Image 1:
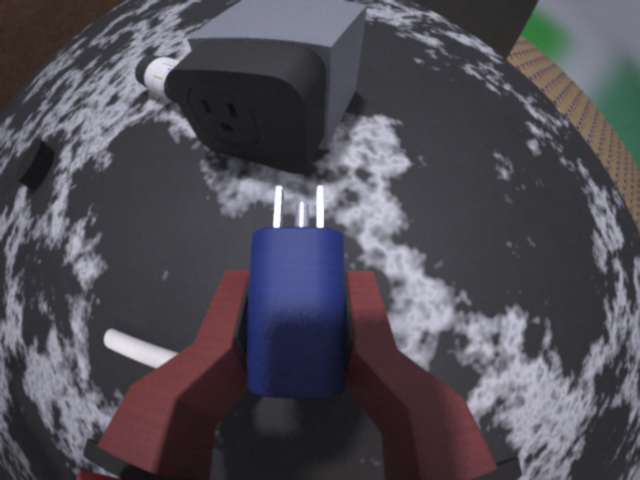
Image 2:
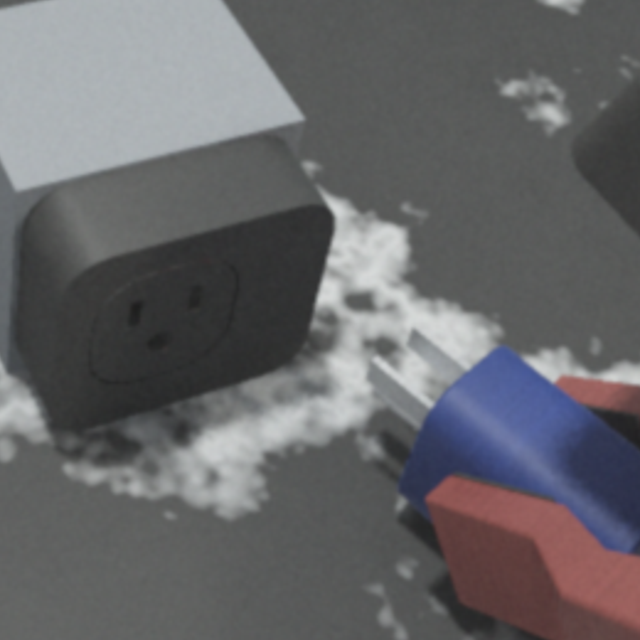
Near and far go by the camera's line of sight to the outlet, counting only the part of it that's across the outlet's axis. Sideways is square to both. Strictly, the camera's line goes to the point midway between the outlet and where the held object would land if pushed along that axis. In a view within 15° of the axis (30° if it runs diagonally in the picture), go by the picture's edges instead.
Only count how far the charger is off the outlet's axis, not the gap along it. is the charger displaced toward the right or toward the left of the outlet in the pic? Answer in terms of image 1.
toward the right
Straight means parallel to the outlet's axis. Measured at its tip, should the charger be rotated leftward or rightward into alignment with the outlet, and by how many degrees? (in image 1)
Rightward, 19°
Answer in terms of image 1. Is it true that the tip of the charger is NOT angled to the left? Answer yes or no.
no
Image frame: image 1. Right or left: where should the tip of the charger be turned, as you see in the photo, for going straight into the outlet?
right
